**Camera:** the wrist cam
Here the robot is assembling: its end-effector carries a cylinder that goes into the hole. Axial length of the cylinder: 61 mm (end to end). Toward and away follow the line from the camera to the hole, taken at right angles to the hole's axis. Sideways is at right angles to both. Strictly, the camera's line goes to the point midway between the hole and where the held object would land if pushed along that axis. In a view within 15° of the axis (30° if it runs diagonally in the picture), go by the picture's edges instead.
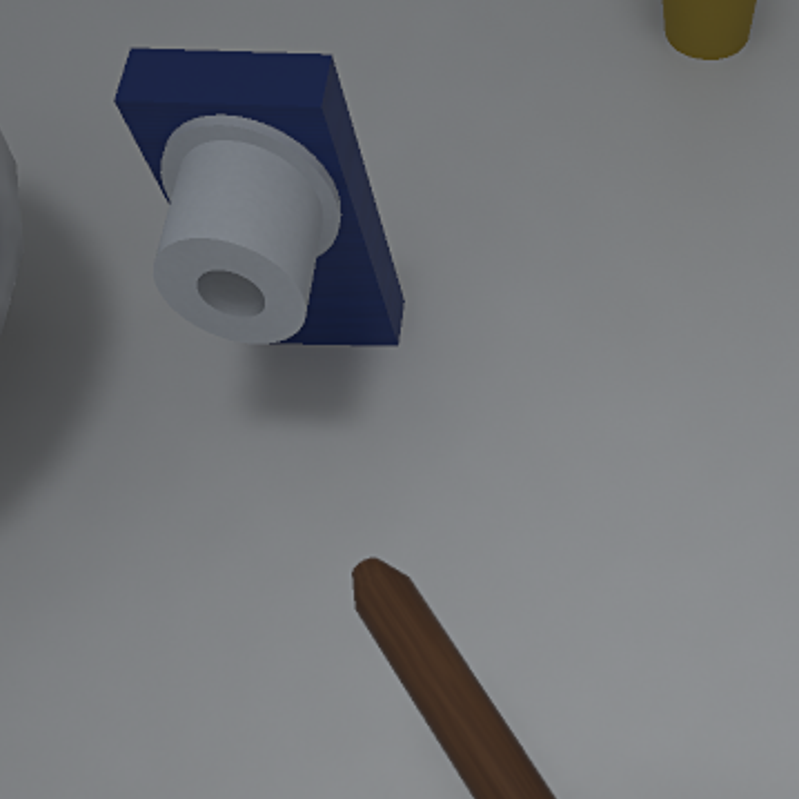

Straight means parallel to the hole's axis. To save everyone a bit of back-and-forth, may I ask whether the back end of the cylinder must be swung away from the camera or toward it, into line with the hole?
Away
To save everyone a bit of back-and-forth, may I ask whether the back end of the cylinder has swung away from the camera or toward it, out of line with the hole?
Toward
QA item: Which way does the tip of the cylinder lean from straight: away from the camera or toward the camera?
The tip leans 18° away from the camera.
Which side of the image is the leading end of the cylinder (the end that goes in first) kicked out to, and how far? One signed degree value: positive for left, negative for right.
30°
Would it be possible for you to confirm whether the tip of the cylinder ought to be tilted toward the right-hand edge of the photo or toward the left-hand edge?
It ought to be tilted toward the right-hand edge.
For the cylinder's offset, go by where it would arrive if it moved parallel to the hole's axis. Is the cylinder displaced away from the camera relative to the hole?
No
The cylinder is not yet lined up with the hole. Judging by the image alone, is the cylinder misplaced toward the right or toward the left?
Toward the right
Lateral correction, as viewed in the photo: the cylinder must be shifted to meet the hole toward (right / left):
Left
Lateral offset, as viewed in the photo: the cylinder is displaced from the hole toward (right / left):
Right
